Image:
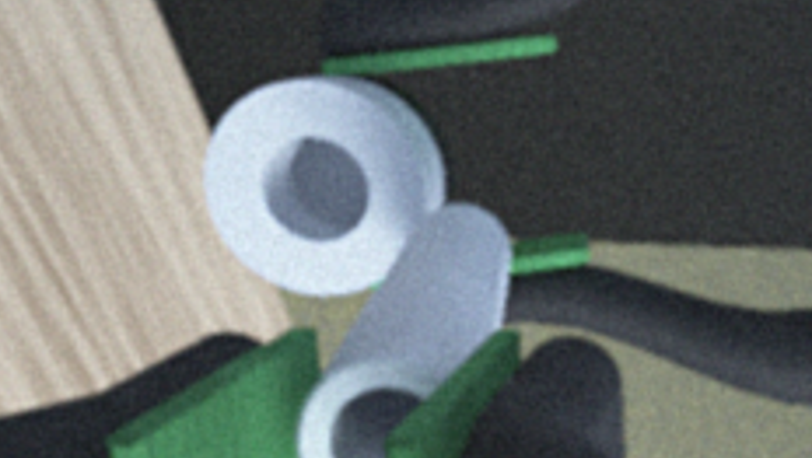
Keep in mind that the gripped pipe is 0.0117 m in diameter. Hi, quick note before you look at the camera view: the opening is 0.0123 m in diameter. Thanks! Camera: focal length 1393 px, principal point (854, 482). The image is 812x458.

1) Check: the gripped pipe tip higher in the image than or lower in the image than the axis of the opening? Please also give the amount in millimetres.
7.6 mm lower
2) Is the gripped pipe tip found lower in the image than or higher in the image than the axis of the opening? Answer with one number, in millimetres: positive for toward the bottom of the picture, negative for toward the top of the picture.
7.6
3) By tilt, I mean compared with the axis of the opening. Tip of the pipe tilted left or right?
Left
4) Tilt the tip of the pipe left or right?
Right
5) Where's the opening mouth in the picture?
(315, 190)
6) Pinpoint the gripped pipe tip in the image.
(460, 252)
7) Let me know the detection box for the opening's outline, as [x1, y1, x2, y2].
[261, 136, 369, 242]
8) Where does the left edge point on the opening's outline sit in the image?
(261, 190)
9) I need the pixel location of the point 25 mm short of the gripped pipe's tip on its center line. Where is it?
(446, 289)
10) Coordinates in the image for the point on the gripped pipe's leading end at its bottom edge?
(464, 300)
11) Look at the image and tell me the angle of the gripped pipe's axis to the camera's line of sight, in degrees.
9
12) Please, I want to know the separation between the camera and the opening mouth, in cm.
18.0 cm
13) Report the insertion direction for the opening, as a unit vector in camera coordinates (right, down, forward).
[-0.12, -0.31, 0.94]
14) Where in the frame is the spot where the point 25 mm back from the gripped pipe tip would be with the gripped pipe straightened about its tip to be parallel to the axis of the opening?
(423, 290)
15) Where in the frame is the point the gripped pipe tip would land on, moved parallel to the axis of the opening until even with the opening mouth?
(461, 252)
